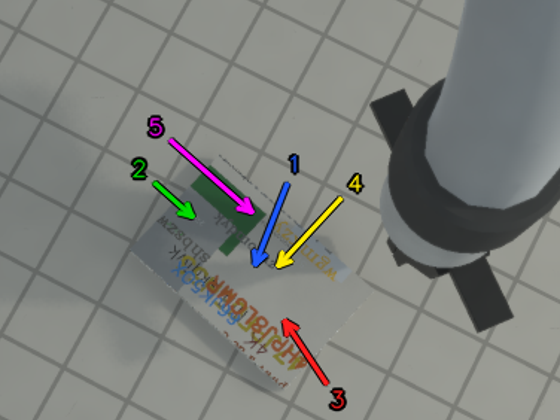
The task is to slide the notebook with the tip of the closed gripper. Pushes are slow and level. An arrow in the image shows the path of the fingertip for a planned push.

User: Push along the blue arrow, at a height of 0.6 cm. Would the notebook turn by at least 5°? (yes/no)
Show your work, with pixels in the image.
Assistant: The push goes from (287, 184) to (255, 264).
In the image, it goes mostly down.
The center of mass is at (251, 271).
The push's line passes through the center of mass.
Pushing down, through the center of mass, slides it with almost no turn.
Answer: no
